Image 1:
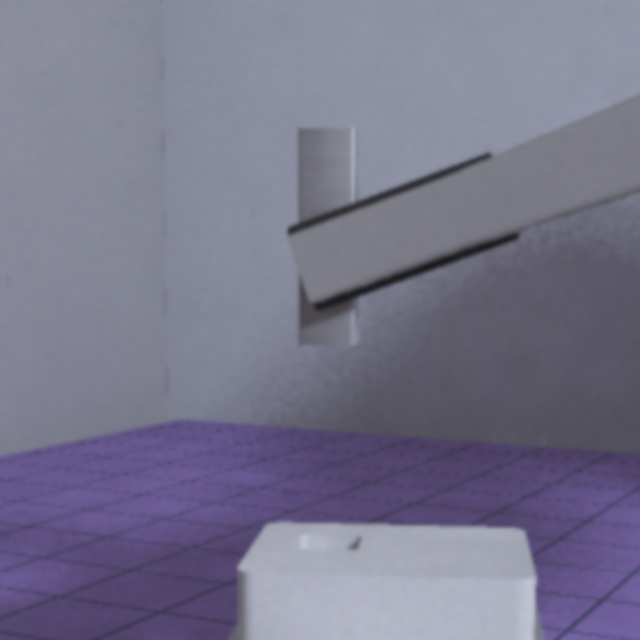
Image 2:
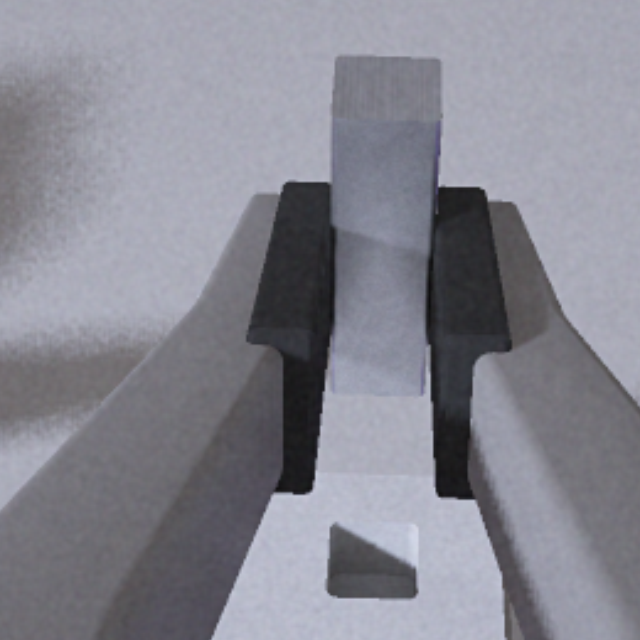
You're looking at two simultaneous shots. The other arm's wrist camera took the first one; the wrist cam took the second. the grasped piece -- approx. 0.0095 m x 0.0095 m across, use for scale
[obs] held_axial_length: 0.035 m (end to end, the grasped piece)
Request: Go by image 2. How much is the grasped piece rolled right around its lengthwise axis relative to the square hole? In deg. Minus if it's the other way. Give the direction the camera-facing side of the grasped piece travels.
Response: 0.0
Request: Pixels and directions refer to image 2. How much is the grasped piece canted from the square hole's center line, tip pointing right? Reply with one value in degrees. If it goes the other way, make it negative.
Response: 0.0
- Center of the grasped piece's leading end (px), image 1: (328, 343)
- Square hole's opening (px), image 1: (328, 542)
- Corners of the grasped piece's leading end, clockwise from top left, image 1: (297, 344), (303, 340), (359, 341), (354, 345)
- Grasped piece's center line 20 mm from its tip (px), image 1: (329, 221)
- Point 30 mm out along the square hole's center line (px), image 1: (329, 367)
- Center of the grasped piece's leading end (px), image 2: (378, 361)
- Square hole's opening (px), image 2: (373, 559)
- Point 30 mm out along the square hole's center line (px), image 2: (379, 388)
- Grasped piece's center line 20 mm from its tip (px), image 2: (383, 214)
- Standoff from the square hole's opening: 3.4 cm
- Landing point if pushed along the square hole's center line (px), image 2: (372, 558)
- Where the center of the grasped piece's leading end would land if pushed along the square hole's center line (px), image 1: (328, 542)
